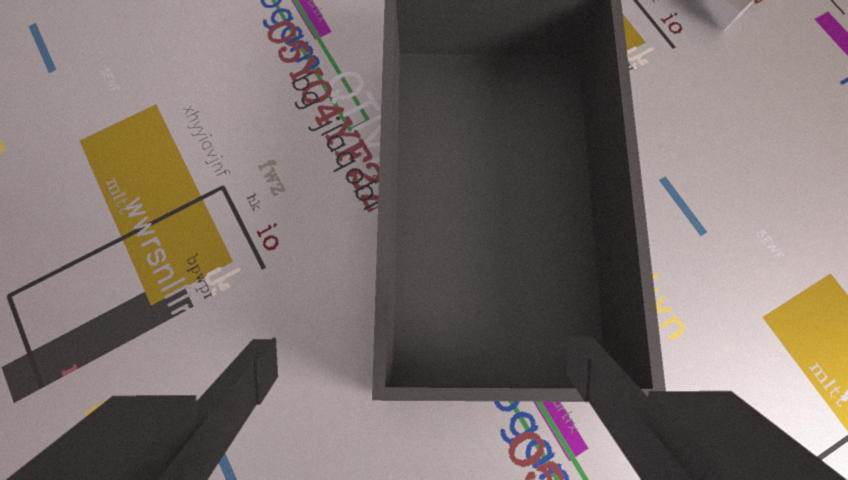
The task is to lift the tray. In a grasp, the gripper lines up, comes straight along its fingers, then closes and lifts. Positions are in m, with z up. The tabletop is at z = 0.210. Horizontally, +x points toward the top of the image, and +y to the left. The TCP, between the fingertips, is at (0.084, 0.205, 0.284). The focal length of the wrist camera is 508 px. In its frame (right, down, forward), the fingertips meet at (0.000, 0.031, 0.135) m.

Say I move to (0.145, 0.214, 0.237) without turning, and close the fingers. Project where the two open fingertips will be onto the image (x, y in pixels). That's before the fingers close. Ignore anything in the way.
(299, 199) and (498, 198)

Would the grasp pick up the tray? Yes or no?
Yes

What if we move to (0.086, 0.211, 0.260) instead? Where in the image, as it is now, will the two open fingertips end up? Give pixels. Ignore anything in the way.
(279, 352) and (525, 350)

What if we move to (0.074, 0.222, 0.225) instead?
(274, 390) and (481, 388)

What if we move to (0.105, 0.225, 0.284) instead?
(211, 277) and (489, 275)

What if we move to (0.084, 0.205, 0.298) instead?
(261, 354) and (583, 352)
